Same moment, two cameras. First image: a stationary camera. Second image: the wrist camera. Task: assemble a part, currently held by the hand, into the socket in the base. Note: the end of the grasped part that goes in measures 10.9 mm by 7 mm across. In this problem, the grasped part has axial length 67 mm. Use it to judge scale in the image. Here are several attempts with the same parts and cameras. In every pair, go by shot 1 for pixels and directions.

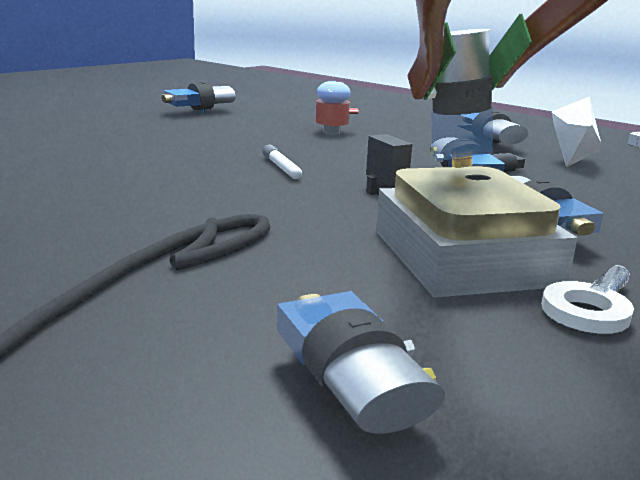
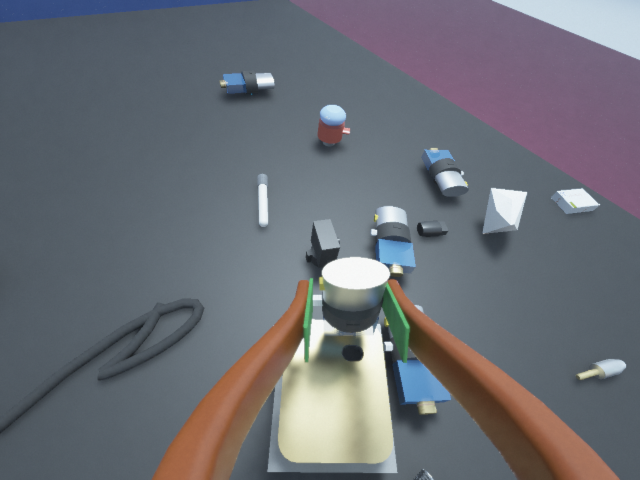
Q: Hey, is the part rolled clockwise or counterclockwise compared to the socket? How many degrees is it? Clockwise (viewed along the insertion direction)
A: 0°
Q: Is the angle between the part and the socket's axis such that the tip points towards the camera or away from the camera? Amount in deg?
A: Away, 3°
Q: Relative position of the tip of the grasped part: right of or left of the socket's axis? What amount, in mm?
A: Left, 9 mm
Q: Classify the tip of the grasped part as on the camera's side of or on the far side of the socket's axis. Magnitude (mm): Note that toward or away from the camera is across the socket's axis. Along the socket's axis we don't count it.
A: Far side, 9 mm
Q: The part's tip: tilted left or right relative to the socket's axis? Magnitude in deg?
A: Right, 7°
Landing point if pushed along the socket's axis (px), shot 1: [461, 170]
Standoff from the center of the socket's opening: 3 mm

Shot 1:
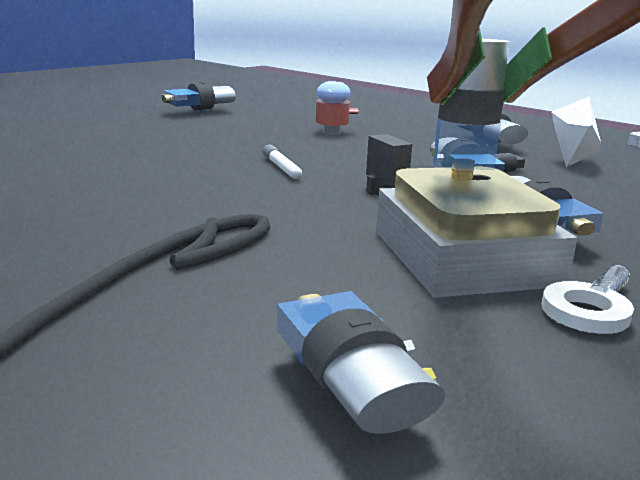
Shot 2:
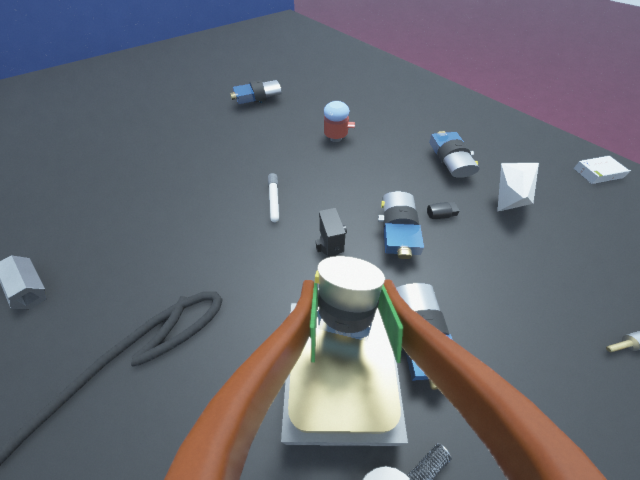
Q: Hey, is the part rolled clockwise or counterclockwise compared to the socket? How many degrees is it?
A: Clockwise, 14°
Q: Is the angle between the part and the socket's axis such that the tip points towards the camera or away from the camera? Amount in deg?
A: 0°
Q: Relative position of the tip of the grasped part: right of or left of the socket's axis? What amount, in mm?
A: Left, 8 mm
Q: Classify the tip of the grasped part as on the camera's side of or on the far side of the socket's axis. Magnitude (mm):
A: Camera's side, 5 mm
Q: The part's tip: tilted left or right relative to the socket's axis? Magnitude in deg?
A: 0°
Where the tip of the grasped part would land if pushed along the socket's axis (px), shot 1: [461, 178]
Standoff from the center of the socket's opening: 0 mm

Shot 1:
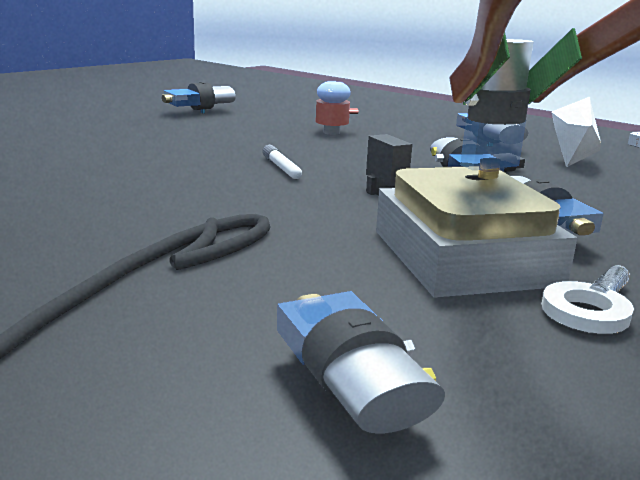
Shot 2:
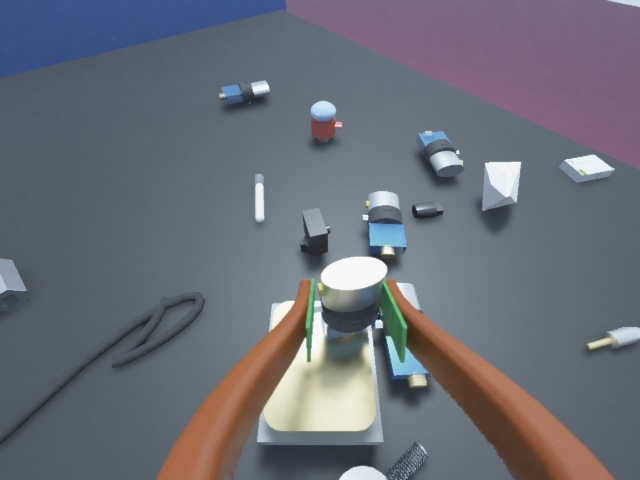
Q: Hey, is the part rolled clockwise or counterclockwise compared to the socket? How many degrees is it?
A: Counterclockwise, 11°
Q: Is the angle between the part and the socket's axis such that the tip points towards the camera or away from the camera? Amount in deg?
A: 0°
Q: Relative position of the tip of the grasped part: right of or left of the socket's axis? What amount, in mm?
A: Right, 5 mm
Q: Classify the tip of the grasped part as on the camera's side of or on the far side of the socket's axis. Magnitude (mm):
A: Far side, 2 mm
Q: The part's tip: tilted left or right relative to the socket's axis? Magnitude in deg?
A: 0°
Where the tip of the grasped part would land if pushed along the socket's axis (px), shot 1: [487, 177]
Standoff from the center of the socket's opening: 0 mm

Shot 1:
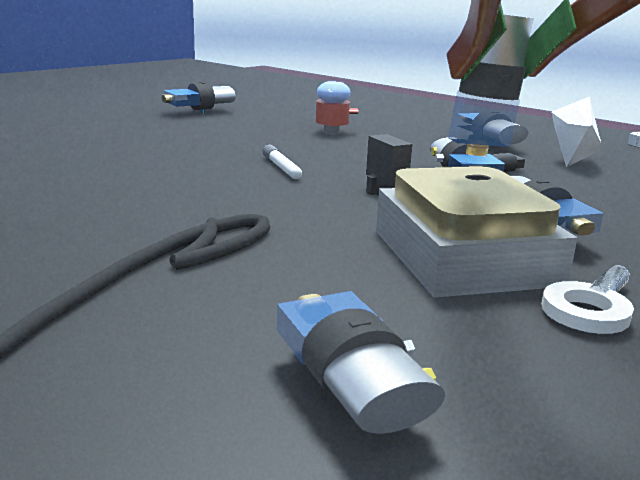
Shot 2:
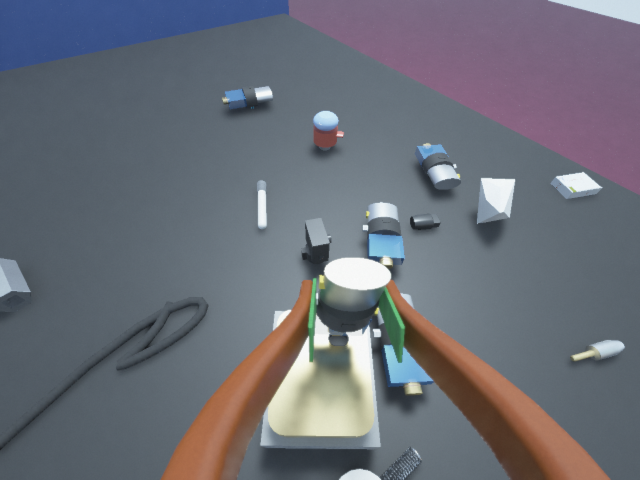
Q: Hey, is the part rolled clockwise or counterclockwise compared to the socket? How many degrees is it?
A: 0°
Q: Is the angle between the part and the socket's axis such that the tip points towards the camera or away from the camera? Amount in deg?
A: Towards, 2°
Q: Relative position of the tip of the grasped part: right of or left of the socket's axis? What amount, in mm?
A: Left, 2 mm
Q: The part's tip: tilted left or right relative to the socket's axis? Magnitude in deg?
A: Left, 4°
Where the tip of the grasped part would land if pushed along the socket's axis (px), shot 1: [473, 177]
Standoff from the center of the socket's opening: 12 mm
